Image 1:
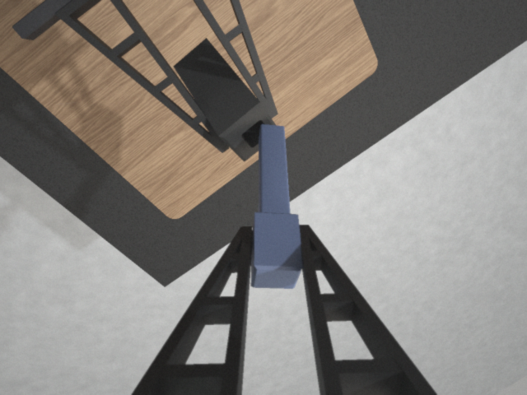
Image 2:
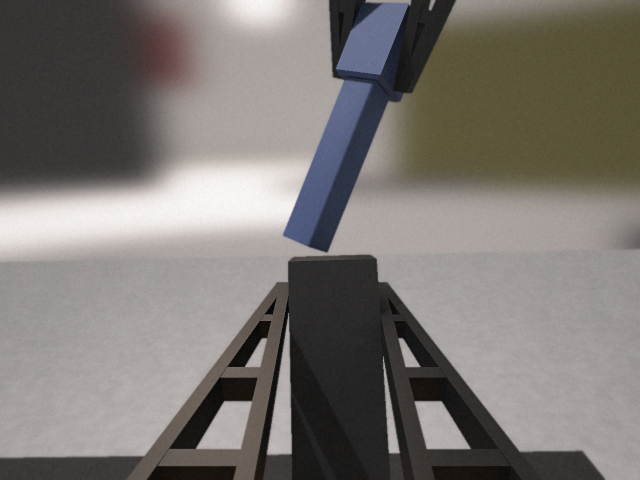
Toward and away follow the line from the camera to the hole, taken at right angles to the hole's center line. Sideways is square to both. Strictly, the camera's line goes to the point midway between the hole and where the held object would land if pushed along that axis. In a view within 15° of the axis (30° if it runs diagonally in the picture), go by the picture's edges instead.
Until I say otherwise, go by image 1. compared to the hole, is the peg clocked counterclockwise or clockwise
clockwise
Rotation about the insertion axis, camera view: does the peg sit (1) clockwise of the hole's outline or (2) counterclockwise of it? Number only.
1
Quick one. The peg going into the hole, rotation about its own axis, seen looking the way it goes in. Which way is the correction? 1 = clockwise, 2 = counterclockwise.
2
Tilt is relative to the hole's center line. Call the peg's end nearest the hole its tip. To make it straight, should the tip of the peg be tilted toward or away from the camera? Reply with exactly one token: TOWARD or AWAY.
TOWARD
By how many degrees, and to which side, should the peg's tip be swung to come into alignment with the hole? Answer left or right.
23 degrees, left
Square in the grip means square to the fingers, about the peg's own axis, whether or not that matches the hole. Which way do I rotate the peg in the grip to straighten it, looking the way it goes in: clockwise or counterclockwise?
counterclockwise
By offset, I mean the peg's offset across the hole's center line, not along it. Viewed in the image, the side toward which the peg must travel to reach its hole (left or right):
Left
